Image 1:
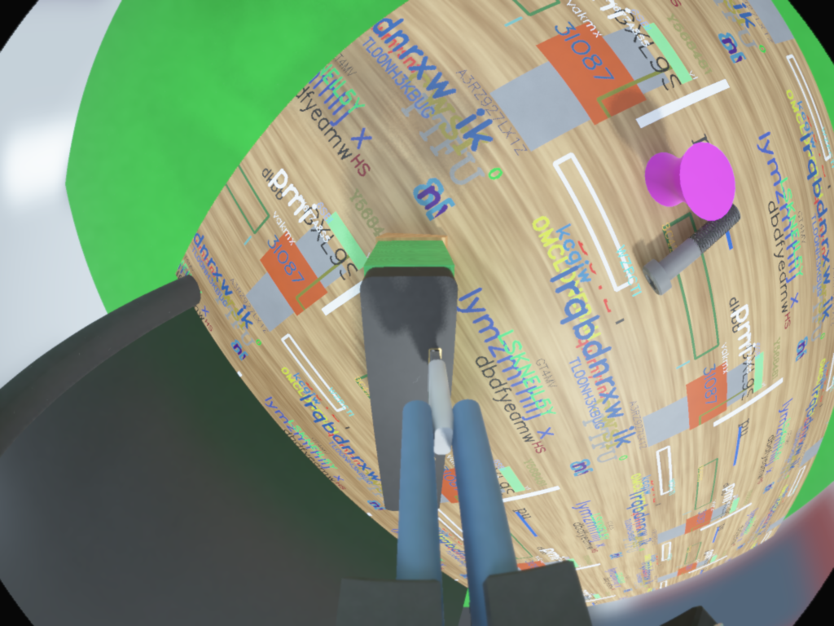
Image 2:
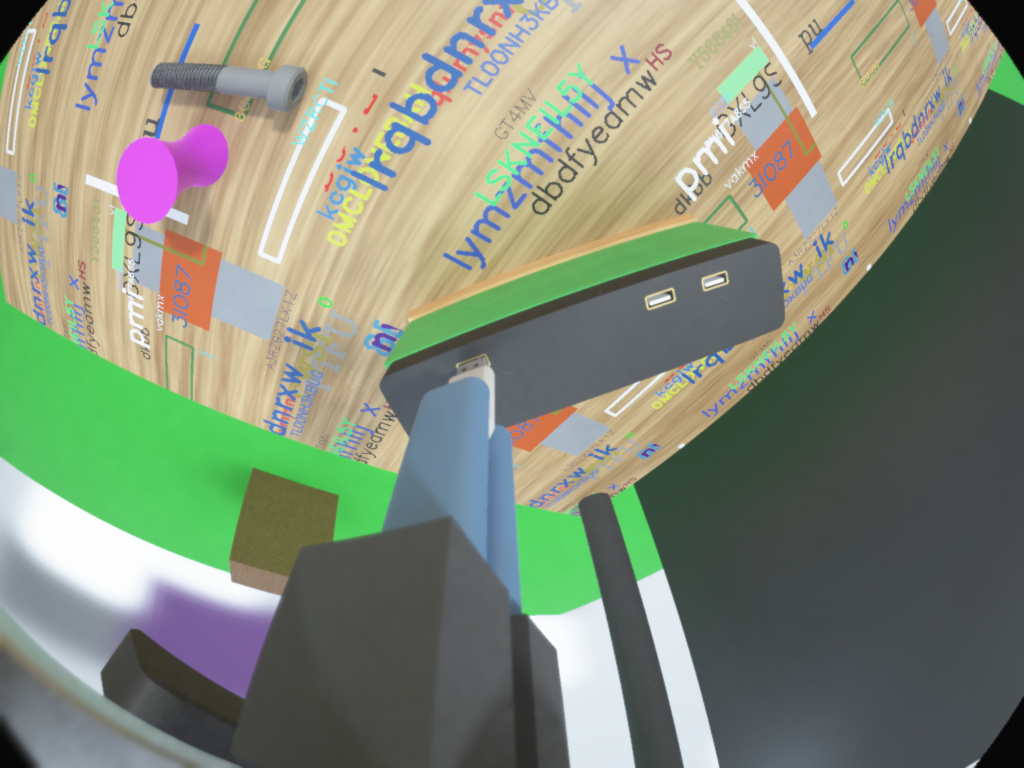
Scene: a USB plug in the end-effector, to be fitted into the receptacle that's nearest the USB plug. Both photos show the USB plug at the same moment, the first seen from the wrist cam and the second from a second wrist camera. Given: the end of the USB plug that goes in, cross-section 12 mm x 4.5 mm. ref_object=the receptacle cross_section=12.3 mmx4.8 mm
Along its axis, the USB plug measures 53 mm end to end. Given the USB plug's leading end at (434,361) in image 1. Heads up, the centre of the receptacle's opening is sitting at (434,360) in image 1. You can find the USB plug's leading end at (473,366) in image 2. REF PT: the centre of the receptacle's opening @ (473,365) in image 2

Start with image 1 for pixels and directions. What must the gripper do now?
It's lined up and straight, so push it straight in.

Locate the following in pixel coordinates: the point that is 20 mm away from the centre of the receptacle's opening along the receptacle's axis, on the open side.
(437,384)

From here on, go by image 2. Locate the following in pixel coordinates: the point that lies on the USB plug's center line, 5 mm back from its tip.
(472,371)

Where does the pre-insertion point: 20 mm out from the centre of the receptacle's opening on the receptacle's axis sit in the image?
(470,387)

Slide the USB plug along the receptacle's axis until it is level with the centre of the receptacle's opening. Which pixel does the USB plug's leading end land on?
(473,365)

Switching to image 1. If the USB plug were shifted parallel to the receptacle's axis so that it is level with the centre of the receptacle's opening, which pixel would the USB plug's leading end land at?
(434,360)
